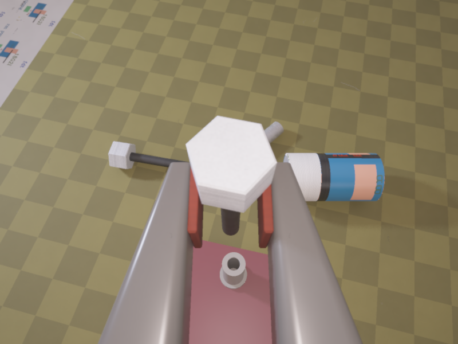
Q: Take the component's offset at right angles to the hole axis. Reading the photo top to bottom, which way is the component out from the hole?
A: Toward the bottom

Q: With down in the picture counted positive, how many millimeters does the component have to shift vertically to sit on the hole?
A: -1.8 mm

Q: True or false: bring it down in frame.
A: False

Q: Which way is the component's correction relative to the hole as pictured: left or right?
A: Right

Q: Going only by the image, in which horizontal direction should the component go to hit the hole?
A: Rightward

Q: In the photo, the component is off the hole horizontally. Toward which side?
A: The left side

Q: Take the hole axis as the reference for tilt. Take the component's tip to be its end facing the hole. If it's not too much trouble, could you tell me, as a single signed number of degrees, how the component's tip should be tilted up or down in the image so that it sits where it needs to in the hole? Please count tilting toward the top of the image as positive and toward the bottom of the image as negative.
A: -2.5°

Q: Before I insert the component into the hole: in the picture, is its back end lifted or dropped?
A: Dropped

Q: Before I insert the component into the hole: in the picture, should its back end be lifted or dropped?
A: Lifted
